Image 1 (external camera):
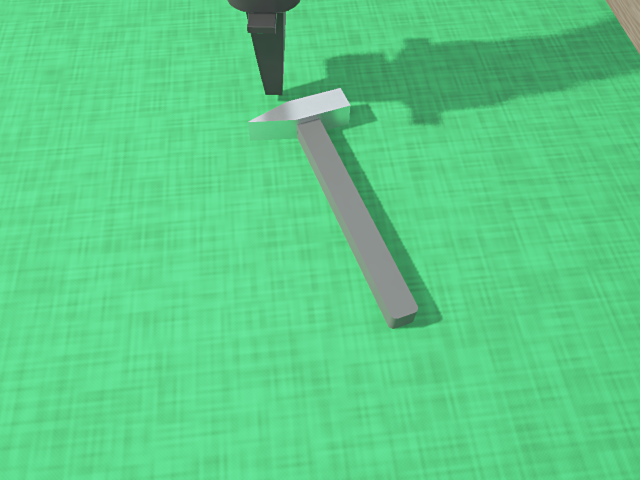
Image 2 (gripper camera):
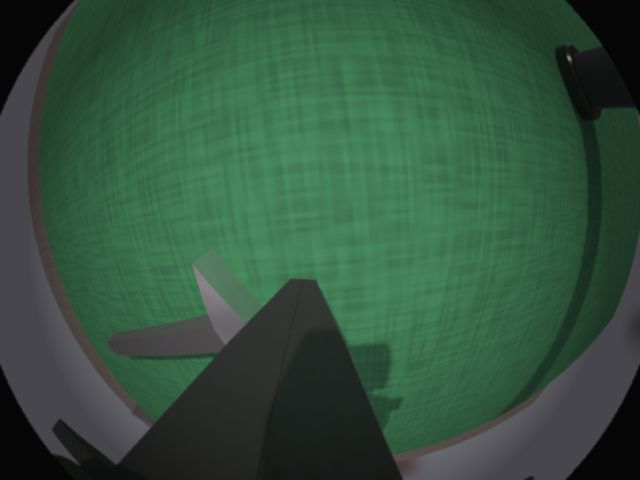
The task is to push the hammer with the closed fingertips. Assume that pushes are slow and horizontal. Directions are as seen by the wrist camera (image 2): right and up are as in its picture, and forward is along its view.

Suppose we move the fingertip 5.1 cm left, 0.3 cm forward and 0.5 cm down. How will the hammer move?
It slides, and turns counterclockwise by about 25° (seen from above).

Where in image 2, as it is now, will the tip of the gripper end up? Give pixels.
(222, 294)

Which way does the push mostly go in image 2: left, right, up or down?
left

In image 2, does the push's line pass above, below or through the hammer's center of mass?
Above it
